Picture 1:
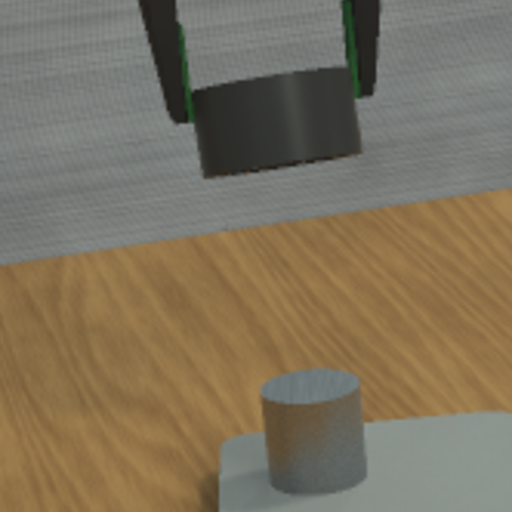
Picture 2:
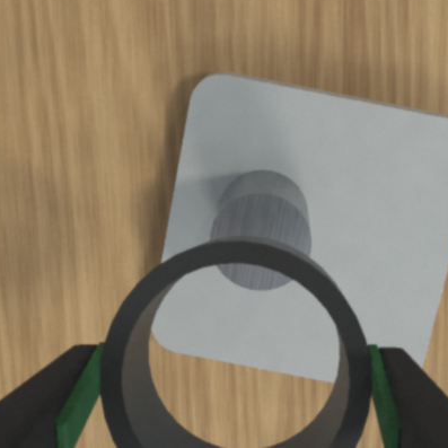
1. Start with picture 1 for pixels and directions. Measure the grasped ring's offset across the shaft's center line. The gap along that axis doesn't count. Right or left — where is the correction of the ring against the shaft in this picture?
Right
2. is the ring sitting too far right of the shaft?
no
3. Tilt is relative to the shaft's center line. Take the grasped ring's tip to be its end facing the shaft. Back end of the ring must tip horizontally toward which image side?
Right
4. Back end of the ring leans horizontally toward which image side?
Left
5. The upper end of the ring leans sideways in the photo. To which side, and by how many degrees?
Left, 3°
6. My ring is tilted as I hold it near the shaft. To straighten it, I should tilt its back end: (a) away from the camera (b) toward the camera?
b
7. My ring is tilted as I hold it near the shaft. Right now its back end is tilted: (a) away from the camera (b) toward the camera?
a
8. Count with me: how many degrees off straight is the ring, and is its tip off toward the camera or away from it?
16 degrees, toward the camera.
